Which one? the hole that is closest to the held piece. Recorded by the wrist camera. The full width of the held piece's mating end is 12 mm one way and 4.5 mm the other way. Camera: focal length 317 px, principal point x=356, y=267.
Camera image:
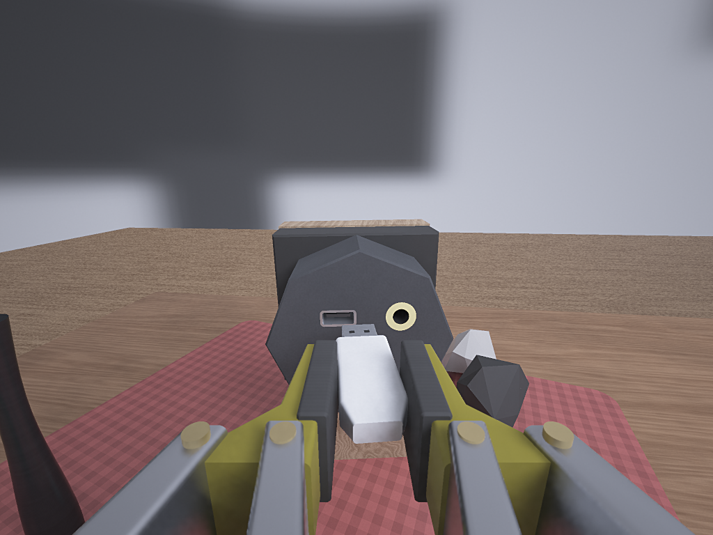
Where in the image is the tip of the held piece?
x=357, y=329
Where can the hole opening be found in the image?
x=338, y=318
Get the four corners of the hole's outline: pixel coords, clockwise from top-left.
x=322, y=312, x=353, y=312, x=354, y=323, x=322, y=324
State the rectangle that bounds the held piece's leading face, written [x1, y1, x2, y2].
[341, 323, 373, 335]
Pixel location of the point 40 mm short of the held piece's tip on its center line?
x=372, y=404
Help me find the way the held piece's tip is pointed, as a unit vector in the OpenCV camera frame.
[-0.09, -0.28, 0.96]
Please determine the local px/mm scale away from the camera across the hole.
2.3
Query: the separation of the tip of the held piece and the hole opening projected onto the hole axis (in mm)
11 mm
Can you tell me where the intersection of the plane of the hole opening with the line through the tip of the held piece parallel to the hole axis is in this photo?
x=356, y=317
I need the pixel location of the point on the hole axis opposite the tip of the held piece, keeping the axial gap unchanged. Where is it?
x=337, y=330
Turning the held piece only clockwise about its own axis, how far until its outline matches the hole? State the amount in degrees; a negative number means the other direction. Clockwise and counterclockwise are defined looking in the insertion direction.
-1
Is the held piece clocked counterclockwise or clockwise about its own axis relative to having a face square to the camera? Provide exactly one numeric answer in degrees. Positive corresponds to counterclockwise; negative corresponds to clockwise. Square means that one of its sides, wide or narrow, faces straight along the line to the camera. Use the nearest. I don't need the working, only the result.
-10
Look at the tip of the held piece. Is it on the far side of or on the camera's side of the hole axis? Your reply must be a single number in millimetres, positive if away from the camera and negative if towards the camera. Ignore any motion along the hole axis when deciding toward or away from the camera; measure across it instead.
0
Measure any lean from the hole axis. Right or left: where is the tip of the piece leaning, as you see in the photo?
left
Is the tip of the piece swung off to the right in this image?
No.
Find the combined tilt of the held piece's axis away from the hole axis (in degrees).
3°
